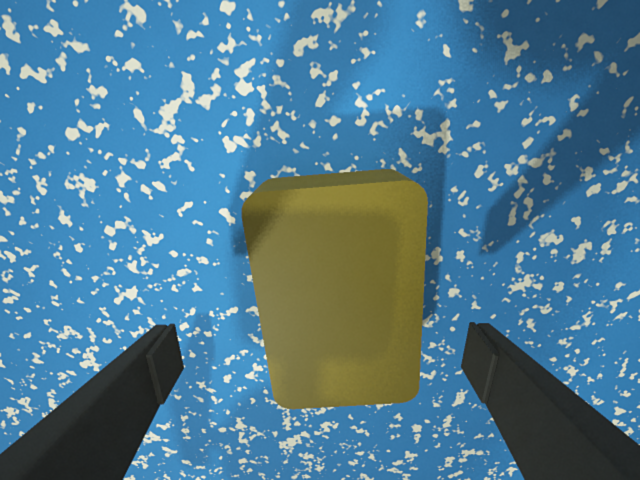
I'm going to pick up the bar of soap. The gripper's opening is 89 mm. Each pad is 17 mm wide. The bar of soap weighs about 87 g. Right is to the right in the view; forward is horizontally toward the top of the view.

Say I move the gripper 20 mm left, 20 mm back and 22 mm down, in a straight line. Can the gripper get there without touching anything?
No.

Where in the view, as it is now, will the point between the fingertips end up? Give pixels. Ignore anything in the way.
[271, 348]

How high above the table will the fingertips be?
10 mm

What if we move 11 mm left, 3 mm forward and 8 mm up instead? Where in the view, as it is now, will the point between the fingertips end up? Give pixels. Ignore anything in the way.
[283, 355]

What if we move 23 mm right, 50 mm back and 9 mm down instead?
[380, 432]

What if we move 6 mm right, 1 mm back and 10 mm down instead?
[339, 329]

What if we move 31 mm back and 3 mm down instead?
[321, 410]
